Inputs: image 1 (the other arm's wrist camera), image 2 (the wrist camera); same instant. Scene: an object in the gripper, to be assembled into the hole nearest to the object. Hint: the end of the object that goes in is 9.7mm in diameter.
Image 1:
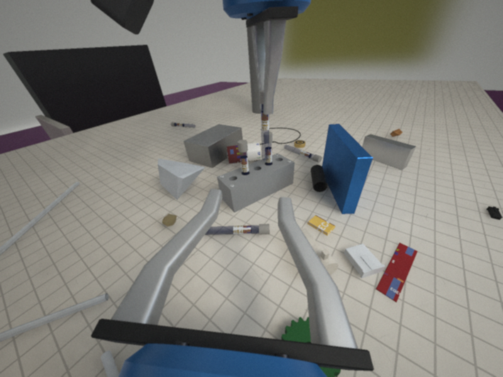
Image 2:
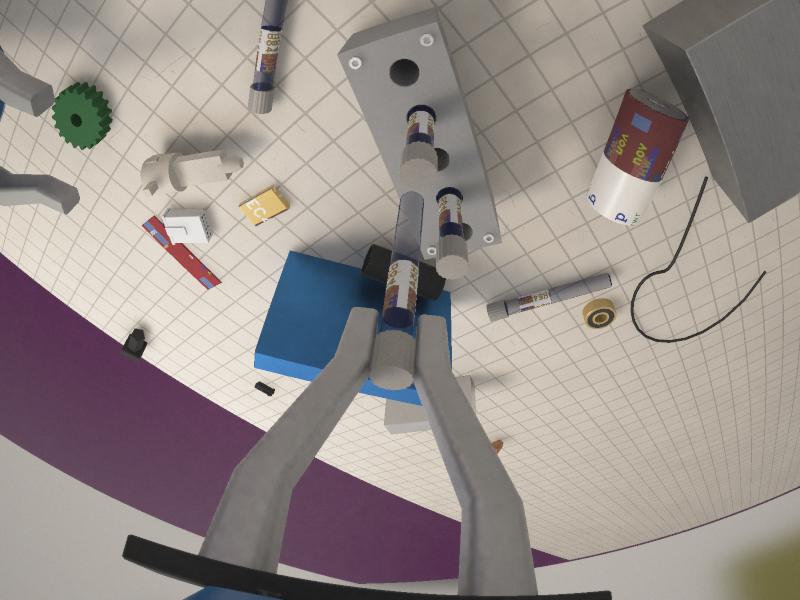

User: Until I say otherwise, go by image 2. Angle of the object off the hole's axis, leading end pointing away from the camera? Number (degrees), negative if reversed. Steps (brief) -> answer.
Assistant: If it were straight, the object would be seen about 33° from end-on
It's seen about 34° from end-on
Its rear end leans 34 - 33 = 1° away from the camera, so its leading end points toward the camera
Final answer: -1

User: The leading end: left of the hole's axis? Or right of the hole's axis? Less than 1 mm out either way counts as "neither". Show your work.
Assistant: Leading end at (412, 200), hole at (436, 160)
Gap along the axis ≈ 17.9 mm
Pushed straight in, it lands at (413, 177)
Its miss has a component of 22.0 px left
Scale that way ≈ 2.36 px/mm
Offset = 22.0 / 2.36 = 9.3 mm
Final answer: Left

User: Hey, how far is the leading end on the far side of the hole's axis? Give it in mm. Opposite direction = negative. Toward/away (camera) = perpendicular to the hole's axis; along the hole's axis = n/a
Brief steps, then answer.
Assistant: Image 2: leading end at (412, 200), hole at (436, 160)
Image 1: leading end at (265, 158), hole at (257, 168)
Let g be the gap along the axis, d the offset away from image 2's camera, and s the offset to the right in image 2
s ≈ -9.3 mm
In image 2 it looks 16.1 mm out along the axis: 0.47 g + 0.88 d + 0.05 s = 16.1
In image 1 it looks 12.0 mm out along the axis: 0.86 g + 0.12 d + 0.49 s = 12.0
Solving: g = 18.0 mm, d = 9.2 mm
Final answer: 9.2

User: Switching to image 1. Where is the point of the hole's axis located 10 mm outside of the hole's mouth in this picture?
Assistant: (257, 162)

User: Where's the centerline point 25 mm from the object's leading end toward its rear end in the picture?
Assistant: (265, 141)

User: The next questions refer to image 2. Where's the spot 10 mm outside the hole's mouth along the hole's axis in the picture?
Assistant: (436, 171)

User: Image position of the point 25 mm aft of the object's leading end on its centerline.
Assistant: (407, 239)

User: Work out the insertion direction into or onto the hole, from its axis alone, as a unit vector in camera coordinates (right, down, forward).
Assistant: [0.06, -0.72, 0.69]

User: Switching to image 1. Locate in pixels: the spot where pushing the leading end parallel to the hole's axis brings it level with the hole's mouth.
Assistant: (265, 170)
